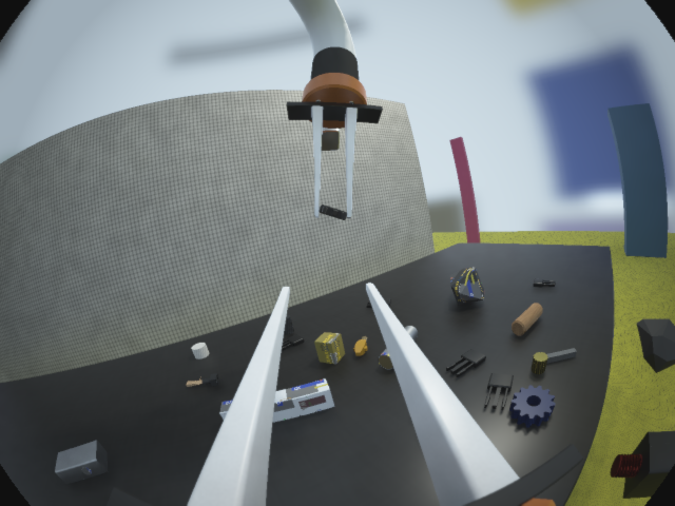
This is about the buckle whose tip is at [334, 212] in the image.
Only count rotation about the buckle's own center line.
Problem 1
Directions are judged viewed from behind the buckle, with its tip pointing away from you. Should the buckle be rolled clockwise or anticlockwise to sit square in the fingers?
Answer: Clockwise

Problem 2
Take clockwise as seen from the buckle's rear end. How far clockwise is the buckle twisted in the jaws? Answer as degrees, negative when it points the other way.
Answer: -16

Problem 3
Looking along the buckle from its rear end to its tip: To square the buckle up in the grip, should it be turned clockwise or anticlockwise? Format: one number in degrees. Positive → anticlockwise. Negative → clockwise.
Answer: -16

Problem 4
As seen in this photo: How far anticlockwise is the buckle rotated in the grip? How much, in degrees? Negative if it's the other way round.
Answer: -16
